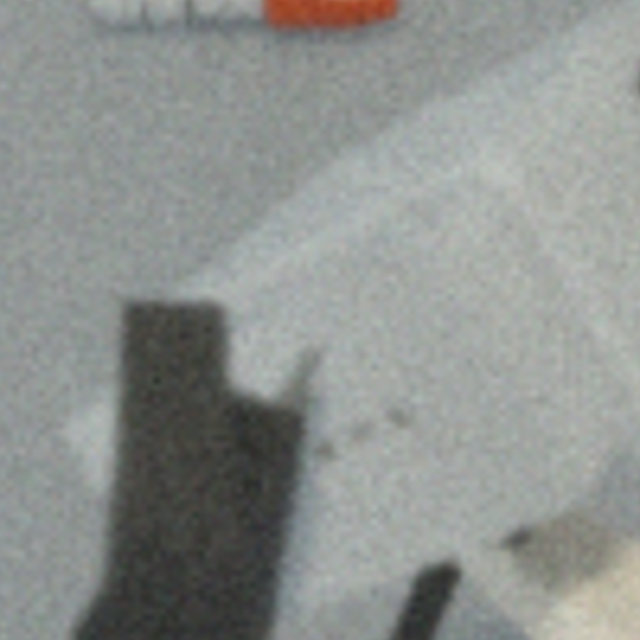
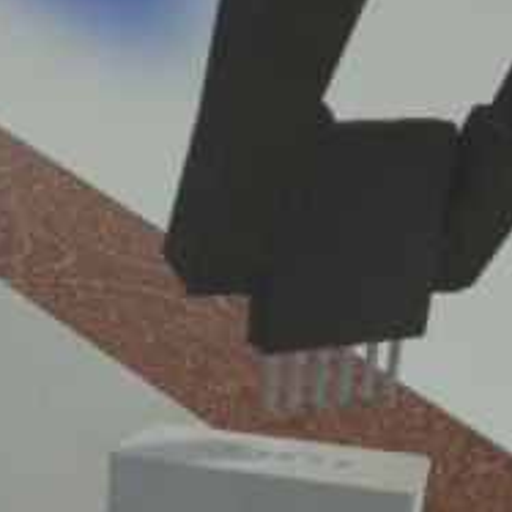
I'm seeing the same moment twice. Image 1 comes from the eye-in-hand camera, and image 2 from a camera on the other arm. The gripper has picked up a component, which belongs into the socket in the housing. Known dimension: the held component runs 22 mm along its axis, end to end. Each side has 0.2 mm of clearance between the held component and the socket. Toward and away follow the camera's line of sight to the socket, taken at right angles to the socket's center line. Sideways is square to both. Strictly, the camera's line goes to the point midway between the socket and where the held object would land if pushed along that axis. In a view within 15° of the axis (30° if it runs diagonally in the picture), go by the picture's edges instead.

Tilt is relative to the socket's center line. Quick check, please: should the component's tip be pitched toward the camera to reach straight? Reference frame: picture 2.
Yes
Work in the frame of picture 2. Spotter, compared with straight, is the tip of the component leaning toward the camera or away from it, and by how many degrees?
Away from the camera, 9°
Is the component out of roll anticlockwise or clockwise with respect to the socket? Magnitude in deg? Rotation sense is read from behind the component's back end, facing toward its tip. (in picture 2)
anticlockwise, 41 degrees
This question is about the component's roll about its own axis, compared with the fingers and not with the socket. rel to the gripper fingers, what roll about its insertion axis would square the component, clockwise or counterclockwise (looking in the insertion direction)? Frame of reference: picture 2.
counterclockwise
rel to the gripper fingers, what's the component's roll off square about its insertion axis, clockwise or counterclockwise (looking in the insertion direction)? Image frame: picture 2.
clockwise
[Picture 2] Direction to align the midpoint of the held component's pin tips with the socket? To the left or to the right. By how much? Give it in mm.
left, 4.6 mm
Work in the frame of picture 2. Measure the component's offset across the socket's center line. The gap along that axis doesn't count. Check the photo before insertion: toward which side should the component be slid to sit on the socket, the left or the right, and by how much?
The left, 4.6 mm
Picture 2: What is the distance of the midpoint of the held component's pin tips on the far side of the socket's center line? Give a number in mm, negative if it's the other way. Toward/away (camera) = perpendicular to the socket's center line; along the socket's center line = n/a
+1.3
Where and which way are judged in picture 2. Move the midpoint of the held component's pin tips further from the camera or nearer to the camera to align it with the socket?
nearer
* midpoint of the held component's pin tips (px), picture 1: (300, 451)
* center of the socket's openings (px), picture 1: (308, 462)
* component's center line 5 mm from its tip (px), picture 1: (260, 516)
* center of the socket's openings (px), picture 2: (273, 454)
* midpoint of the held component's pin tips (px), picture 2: (330, 403)
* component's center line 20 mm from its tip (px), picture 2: (357, 157)
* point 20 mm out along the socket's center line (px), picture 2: (298, 216)
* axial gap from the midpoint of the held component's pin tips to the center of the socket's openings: 4.9 mm
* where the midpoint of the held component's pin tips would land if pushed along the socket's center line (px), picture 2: (323, 456)
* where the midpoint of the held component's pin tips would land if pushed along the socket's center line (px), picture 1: (347, 403)
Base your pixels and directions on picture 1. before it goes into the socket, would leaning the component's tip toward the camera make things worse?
yes
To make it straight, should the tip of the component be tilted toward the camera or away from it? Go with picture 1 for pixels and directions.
The tip should be tilted 2° away from the camera.
